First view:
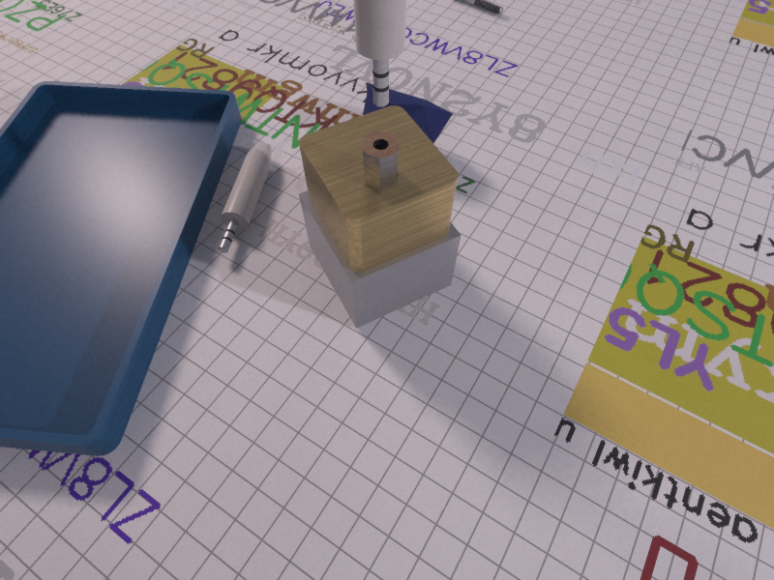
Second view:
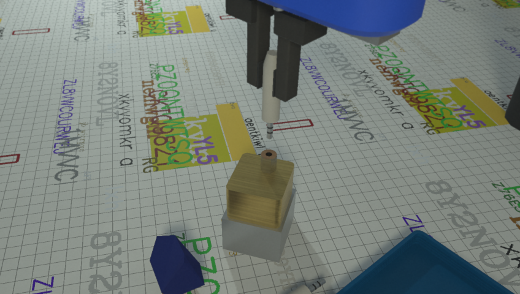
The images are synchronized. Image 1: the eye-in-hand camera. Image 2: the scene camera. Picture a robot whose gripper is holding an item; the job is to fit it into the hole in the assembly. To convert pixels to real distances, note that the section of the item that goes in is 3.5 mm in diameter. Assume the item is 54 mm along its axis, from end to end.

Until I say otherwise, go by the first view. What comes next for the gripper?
It's lined up and straight, so push it straight in.
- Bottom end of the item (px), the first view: (381, 103)
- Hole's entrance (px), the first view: (380, 144)
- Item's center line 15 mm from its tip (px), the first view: (380, 41)
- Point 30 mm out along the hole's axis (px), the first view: (379, 26)
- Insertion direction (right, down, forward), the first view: [0.00, 0.55, 0.84]
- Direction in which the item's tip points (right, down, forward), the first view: [0.01, 0.54, 0.84]
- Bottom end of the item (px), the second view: (269, 137)
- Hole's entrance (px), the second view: (268, 154)
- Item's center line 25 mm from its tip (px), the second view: (271, 101)
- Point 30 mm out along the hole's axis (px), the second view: (270, 112)
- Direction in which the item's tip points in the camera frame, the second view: [-0.03, 0.79, 0.61]
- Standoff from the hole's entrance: 12 mm
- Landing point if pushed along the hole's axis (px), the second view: (268, 154)
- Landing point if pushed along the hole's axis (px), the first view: (381, 144)
